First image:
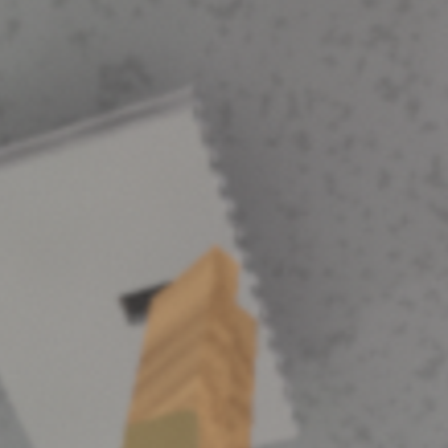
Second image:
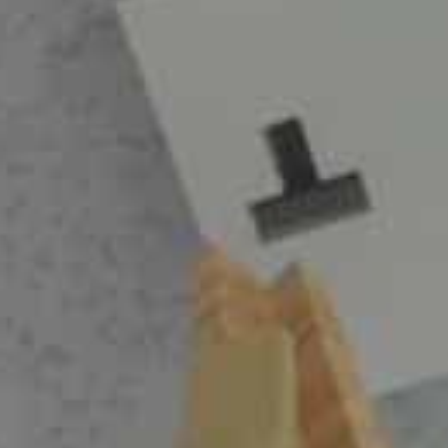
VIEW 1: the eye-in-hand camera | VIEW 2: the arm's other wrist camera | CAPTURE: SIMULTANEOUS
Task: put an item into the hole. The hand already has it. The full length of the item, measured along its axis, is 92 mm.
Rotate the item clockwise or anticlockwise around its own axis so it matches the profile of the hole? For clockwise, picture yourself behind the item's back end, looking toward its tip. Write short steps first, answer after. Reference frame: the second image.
Across its tip, its midline runs from (208, 322) to (278, 250)
Matched to the hole, that would run from (194, 303) to (291, 269)
So it's rolled about 28° anticlockwise
Final answer: Clockwise

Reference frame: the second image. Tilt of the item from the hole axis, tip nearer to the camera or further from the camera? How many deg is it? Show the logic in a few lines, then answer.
If it were straight, the item would be seen about 24° from end-on
It's seen about 18° from end-on
Its back end leans 24 - 18 = 6° nearer to the camera, so its tip points further from the camera
Final answer: 6° further

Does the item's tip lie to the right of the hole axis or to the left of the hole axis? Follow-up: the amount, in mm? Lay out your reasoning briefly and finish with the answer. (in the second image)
Tip at (242, 286), hole at (298, 175)
Gap along the axis ≈ 15.9 mm
Pushed straight in, it lands at (242, 250)
Its miss has a component of 60.1 px to the left
Scale that way ≈ 5.62 px/mm
Offset = 60.1 / 5.62 = 10.7 mm
Final answer: 10.7 mm left

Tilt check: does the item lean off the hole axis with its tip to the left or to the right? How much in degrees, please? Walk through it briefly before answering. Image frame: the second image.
Tip at (242, 286)
10 mm back along its center line: (246, 305)
If it were straight, that would be at (243, 311)
The difference has a component of 3.8 px to the right
At about 6.14 px/mm, that's 3.8 / 6.14 = 0.6 mm
Its back end leans asin(0.6 / 10) = 3° that way, so its tip points to the left
Final answer: 3° left

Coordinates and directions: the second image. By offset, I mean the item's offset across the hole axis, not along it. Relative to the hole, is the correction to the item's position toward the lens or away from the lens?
Toward the lens

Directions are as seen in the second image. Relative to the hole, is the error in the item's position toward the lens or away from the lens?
Away from the lens
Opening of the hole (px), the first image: (174, 322)
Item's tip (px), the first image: (217, 298)
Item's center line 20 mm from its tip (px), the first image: (210, 349)
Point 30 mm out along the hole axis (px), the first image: (168, 386)
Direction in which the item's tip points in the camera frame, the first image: [0.08, -0.63, 0.77]
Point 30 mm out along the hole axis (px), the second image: (306, 239)
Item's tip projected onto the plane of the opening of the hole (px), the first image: (217, 268)

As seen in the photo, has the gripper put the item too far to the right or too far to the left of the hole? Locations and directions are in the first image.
It has put it too far to the right.

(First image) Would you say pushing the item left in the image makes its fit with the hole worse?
No

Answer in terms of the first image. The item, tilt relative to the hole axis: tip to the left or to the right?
Right
